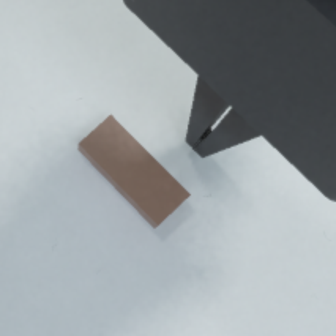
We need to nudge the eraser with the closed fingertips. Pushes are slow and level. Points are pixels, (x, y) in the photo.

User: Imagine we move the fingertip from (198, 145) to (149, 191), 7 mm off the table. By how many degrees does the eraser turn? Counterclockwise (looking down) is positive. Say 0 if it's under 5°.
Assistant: -26
